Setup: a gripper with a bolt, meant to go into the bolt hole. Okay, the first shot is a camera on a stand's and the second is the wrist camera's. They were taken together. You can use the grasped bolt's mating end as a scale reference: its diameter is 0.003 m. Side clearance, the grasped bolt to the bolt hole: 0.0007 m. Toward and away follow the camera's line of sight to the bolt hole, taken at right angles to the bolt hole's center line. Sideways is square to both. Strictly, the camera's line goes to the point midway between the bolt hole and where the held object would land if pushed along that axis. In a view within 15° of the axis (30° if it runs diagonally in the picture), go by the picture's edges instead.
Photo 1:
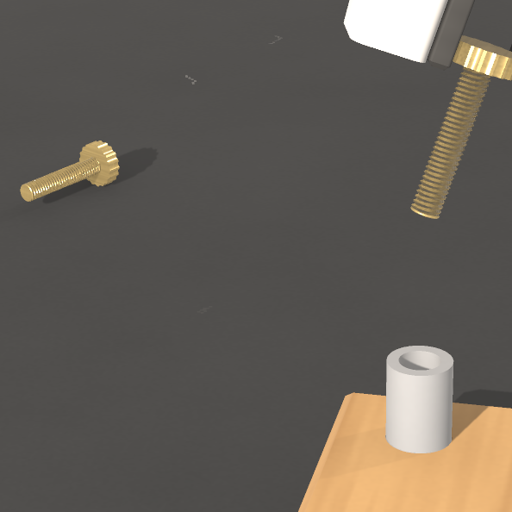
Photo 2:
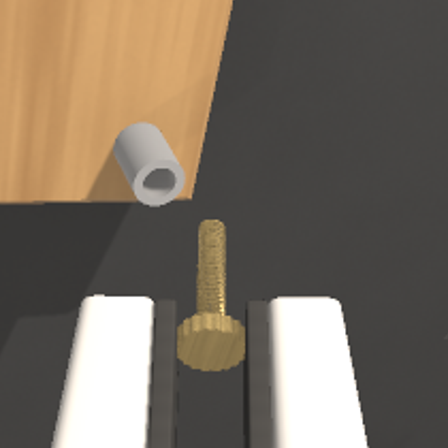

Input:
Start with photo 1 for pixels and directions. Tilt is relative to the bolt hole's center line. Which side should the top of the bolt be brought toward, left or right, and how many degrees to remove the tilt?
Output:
Left, 19°
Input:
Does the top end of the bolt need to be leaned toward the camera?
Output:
Yes
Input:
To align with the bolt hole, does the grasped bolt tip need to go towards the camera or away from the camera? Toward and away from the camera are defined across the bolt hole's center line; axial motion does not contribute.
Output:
Away
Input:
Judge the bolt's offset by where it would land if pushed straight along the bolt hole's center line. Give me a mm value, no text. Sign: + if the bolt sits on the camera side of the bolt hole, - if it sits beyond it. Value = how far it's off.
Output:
6.6
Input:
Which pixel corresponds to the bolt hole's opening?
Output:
[420, 360]
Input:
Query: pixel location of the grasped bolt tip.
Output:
[424, 213]
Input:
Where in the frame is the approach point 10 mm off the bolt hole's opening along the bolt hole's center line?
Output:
[421, 273]
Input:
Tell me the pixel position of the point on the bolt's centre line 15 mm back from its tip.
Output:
[479, 67]
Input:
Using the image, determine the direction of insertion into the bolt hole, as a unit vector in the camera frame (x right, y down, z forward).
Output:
[0.06, 0.91, 0.41]
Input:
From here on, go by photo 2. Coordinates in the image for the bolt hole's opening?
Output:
[159, 183]
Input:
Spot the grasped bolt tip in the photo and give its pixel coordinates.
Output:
[211, 227]
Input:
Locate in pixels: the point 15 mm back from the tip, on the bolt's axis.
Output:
[211, 334]
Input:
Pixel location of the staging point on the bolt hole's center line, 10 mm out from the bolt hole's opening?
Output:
[184, 227]
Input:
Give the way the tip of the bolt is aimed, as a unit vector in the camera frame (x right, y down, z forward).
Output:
[-0.01, -0.80, 0.60]
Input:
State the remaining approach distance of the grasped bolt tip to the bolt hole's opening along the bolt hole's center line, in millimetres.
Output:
19.5 mm
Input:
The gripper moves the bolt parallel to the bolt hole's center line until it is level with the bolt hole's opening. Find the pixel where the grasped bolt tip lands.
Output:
[159, 137]
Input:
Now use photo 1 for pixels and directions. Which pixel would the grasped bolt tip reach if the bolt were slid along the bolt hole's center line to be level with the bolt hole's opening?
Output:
[421, 390]
